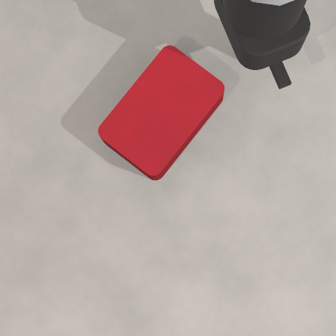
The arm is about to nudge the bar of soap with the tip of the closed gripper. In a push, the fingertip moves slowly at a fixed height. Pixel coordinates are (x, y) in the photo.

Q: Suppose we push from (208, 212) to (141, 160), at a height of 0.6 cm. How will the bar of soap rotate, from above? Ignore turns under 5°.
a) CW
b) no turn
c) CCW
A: a
